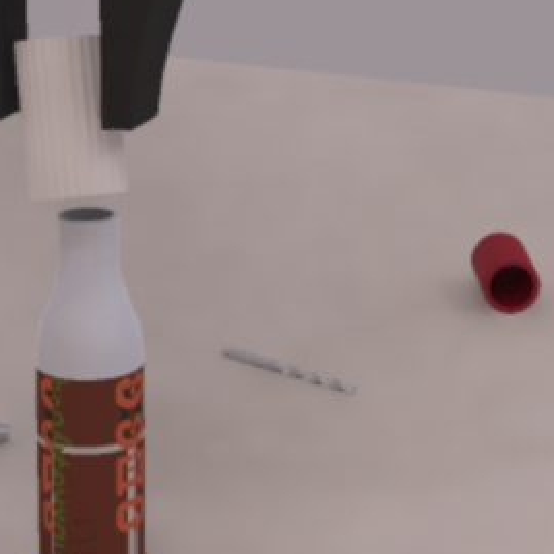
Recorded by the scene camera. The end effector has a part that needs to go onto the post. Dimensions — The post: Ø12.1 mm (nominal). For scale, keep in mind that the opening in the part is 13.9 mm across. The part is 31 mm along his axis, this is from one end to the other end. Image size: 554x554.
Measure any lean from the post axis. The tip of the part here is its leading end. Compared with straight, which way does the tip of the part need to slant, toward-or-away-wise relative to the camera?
Away from the camera
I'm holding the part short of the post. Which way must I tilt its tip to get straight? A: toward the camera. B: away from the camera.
B
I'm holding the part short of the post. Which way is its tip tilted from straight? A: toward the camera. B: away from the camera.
A
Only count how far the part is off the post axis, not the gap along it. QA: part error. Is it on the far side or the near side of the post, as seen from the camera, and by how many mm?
Near side, 3 mm
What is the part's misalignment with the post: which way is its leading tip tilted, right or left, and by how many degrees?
Right, 4.5 degrees
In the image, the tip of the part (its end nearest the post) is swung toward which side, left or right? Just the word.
right
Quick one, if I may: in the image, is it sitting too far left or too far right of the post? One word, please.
left
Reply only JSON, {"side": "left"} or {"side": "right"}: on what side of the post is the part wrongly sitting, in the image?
{"side": "left"}
